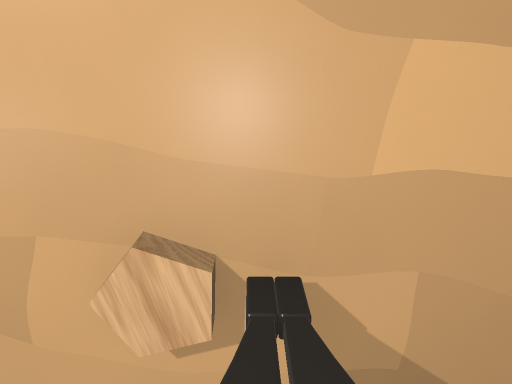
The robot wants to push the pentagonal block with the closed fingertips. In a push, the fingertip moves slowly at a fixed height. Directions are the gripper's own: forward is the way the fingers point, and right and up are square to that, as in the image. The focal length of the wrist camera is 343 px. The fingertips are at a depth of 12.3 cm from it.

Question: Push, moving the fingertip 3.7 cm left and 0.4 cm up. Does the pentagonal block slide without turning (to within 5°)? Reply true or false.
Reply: false

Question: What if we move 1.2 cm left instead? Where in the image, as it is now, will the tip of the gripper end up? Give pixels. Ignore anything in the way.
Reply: (238, 287)
